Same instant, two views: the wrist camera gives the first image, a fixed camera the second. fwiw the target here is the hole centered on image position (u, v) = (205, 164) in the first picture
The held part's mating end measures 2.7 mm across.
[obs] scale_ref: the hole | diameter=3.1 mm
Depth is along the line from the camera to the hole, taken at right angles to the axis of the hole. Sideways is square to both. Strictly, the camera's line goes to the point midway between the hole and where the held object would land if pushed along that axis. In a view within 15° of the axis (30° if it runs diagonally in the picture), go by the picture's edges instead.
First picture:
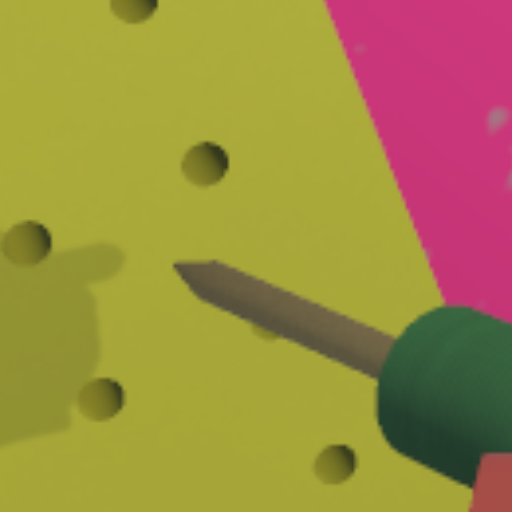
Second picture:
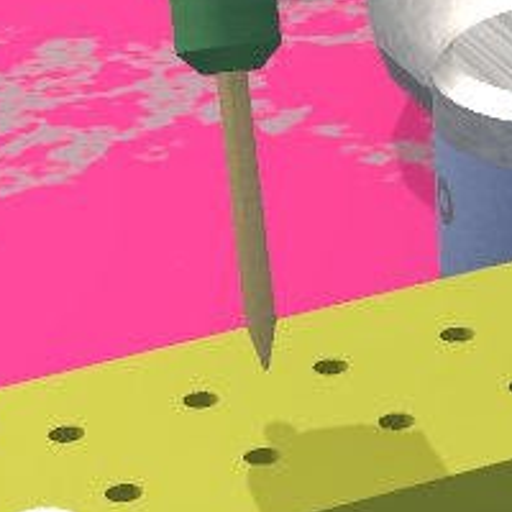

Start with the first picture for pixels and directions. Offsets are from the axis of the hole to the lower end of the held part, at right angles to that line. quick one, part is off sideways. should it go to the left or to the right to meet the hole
to the right

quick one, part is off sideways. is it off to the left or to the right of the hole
to the left

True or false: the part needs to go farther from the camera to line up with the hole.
False

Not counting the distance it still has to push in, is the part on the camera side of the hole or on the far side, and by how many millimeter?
On the far side, 4.0 mm.

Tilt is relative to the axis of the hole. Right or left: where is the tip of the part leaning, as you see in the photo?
left

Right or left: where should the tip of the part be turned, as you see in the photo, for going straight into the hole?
right
